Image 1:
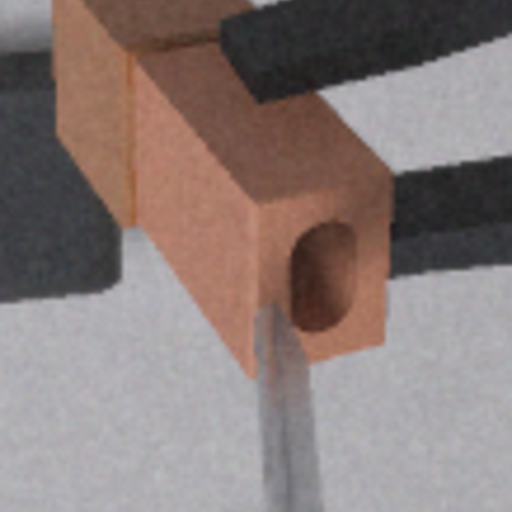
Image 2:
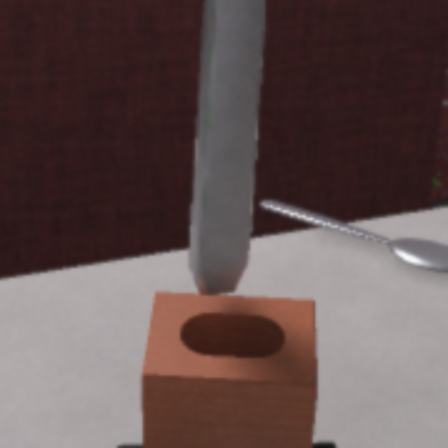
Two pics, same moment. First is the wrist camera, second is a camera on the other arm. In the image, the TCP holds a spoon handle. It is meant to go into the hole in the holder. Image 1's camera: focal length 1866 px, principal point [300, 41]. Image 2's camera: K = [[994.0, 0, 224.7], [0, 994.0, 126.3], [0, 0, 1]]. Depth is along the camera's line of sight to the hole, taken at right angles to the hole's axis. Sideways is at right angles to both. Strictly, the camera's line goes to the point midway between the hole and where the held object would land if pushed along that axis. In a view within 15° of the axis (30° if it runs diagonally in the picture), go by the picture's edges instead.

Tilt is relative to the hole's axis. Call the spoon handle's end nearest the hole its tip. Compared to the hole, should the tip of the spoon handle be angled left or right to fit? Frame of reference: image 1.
Left.
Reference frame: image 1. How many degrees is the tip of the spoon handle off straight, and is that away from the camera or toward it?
13°, away from the camera
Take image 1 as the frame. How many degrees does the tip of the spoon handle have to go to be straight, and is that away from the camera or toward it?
13°, toward the camera
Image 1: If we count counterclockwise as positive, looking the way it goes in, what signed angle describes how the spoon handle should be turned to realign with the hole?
-29°
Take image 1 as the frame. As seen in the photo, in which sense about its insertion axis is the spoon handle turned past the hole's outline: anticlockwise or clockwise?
anticlockwise
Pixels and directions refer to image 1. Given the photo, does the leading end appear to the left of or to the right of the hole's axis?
Left
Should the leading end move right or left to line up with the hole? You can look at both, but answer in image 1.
Right
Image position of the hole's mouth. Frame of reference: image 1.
[322, 277]
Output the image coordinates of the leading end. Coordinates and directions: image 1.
[278, 319]
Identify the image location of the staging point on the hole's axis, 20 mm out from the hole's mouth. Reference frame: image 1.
[409, 381]
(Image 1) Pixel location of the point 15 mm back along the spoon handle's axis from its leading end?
[285, 405]
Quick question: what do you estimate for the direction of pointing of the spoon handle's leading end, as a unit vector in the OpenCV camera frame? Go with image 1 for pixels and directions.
[-0.06, -0.43, 0.90]
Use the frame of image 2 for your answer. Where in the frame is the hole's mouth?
[232, 335]
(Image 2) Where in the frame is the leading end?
[217, 292]
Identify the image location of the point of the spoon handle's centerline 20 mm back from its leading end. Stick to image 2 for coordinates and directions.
[226, 149]
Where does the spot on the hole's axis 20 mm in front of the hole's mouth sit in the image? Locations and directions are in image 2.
[237, 214]
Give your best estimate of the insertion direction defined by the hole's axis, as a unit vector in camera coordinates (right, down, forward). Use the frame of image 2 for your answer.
[-0.03, 0.85, 0.53]
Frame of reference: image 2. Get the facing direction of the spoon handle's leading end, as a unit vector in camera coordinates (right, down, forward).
[-0.06, 0.98, 0.18]
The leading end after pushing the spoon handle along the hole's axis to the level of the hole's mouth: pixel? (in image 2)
[216, 303]
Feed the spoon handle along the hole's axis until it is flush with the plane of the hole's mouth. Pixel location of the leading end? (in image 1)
[270, 309]
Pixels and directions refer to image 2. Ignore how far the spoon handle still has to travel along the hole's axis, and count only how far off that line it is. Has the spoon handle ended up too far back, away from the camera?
Yes
